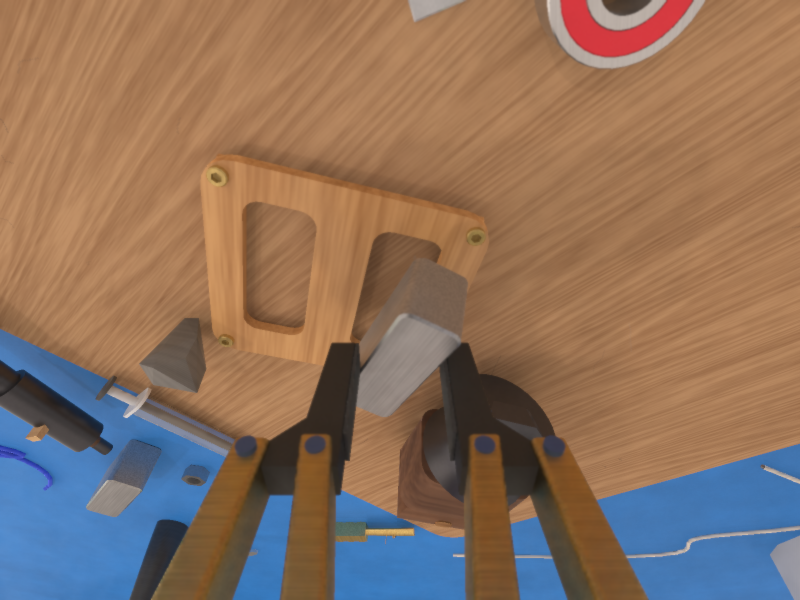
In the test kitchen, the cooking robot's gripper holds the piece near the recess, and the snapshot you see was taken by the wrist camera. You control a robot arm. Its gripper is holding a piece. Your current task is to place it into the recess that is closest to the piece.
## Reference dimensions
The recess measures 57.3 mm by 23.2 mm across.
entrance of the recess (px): (391, 301)
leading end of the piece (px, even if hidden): (408, 316)
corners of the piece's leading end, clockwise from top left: (419, 255), (469, 280), (400, 362), (360, 344)
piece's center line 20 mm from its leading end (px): (396, 362)
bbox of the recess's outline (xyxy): [347, 228, 446, 356]
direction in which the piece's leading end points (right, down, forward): [0.19, -0.69, 0.70]
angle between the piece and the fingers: 17 degrees
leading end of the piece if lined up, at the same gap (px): (390, 320)

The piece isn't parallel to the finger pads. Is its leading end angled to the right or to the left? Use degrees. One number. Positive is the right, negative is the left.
+11

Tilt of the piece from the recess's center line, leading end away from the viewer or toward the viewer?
toward

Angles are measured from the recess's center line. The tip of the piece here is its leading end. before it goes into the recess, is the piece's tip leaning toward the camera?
yes

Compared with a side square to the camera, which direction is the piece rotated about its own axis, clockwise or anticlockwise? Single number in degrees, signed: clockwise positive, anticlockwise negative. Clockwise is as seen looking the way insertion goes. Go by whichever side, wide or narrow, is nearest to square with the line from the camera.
+16

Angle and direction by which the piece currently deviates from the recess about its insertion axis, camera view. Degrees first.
11° clockwise

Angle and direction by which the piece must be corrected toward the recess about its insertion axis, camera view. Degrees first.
11° counterclockwise

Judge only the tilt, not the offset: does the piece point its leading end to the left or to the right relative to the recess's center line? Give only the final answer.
right

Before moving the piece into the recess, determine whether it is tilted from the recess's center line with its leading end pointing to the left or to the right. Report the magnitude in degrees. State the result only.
right, 9 degrees

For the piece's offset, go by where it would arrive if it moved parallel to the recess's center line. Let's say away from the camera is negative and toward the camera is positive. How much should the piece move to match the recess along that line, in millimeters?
-2.7 mm

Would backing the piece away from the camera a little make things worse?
No

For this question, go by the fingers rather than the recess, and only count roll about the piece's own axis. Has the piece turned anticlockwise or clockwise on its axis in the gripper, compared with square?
clockwise
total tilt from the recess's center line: 9 degrees
